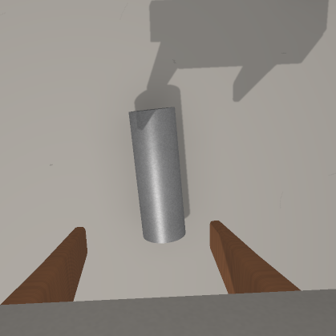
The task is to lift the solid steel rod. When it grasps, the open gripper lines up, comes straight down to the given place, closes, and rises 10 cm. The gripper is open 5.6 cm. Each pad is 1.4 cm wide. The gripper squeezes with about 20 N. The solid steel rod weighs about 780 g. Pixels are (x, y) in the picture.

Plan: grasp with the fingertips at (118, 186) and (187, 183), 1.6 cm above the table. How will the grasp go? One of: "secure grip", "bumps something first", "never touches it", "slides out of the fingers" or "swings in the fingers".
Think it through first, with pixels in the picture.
Way in: clear.
The fingers overlap it by 1.9 cm from their tips.
Width at the pads: 3.5 cm
Once gripped, the pads press on it head-on.
Weight: about 780 g
Center of mass: (158, 174), 0.9 cm horizontally from the middle of where it's gripped
The pads can hold that.
Answer: secure grip
